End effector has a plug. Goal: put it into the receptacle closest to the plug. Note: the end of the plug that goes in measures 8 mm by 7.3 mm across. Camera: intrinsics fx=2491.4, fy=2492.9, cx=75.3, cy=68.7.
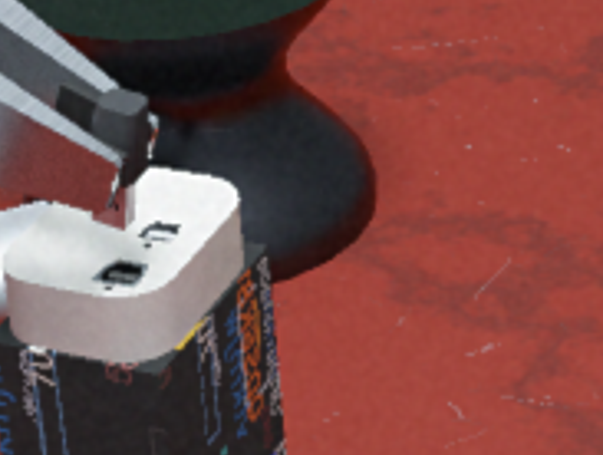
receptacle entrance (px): (122,273)
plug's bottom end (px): (115,217)
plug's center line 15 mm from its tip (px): (119,159)
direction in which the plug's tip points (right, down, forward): [-0.04, 0.84, 0.54]
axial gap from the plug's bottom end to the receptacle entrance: 14.2 mm
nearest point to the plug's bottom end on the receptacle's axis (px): (116,215)
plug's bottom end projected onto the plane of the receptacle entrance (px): (122,275)
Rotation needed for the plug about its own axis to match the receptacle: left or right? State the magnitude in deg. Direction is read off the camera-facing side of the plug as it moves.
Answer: Hard to tell from this view: probably between 16° left and 25° right. I'd look again from closer, or from another side.
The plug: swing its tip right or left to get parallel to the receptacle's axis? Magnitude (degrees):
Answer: right, 8°
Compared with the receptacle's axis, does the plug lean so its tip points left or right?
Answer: left
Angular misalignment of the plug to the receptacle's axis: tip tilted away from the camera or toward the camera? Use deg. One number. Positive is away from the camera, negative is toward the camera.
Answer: 7
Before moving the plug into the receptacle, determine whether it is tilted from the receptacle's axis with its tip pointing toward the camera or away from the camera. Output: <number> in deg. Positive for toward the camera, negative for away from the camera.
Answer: -7
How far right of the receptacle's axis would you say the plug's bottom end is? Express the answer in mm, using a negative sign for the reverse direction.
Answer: -0.1
